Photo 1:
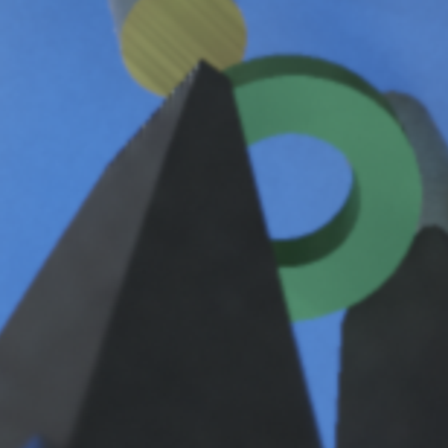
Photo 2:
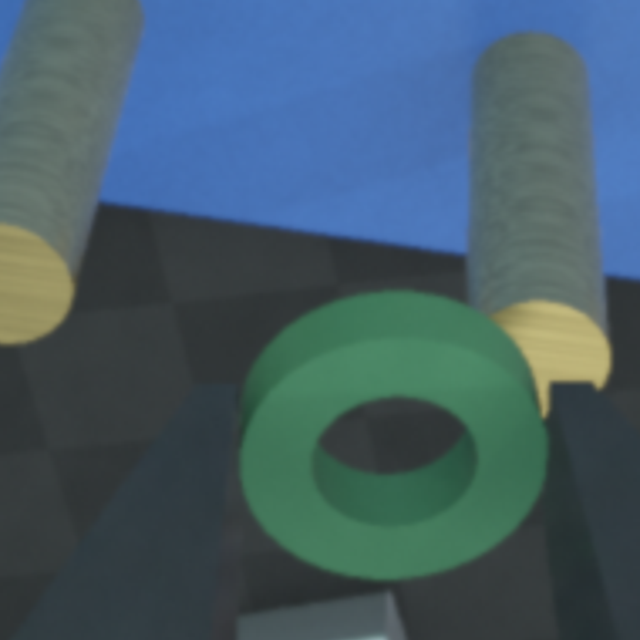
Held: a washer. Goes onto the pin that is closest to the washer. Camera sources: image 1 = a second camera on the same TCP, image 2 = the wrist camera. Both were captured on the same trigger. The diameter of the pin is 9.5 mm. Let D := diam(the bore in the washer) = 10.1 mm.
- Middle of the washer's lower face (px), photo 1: (283, 174)
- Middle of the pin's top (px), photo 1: (184, 40)
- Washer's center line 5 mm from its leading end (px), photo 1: (289, 201)
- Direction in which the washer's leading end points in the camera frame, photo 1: [-0.10, -0.30, 0.95]
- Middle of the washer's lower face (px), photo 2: (389, 411)
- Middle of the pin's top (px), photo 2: (537, 360)
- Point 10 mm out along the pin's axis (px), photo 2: (540, 457)
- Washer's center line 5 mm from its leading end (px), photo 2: (394, 462)
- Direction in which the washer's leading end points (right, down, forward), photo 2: [-0.07, -0.55, 0.83]
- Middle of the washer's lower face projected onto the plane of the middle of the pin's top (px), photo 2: (394, 332)
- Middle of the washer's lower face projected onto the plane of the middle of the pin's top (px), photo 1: (264, 127)

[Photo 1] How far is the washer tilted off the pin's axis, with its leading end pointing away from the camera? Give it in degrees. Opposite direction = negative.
5

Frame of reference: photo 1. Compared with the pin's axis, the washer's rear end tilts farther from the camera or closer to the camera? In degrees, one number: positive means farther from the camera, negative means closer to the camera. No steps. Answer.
-5

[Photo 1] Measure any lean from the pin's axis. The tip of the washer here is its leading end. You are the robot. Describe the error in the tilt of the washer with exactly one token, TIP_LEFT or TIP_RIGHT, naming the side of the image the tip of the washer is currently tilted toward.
TIP_RIGHT

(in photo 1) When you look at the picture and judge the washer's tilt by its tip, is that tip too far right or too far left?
The tip is too far right.

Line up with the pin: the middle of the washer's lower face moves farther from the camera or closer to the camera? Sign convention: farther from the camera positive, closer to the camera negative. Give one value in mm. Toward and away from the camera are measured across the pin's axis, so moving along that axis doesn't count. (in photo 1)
-9.0

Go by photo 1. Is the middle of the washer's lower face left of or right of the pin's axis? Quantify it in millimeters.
3.5 mm right

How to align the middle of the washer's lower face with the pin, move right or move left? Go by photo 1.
Left
